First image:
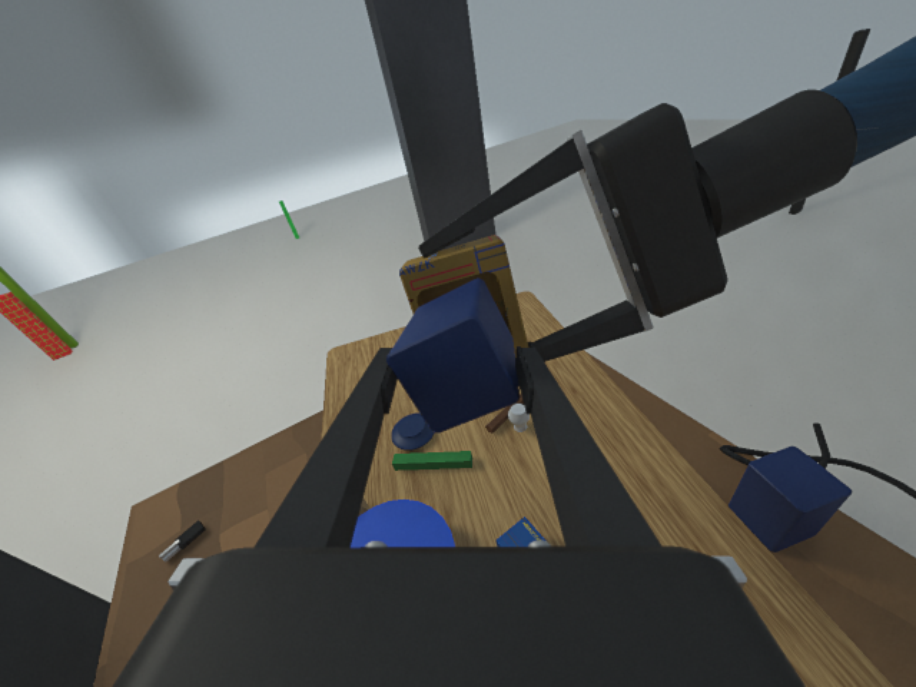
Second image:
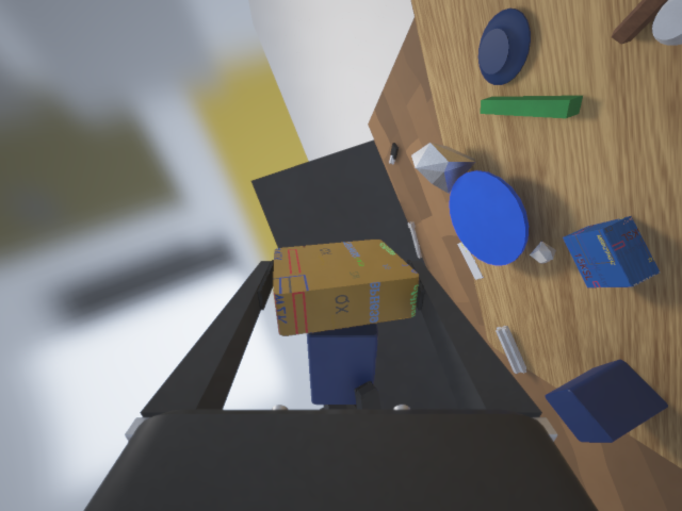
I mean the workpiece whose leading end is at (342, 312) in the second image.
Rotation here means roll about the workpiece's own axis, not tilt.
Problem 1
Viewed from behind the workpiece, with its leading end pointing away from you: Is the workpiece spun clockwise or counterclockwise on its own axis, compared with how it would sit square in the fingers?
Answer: counterclockwise
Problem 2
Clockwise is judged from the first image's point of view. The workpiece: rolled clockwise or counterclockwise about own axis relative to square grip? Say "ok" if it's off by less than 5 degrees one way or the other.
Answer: counterclockwise
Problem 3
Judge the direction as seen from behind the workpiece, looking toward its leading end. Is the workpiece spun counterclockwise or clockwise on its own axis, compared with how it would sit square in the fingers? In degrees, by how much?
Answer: counterclockwise, 28.0 degrees
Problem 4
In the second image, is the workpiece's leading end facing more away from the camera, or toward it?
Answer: toward
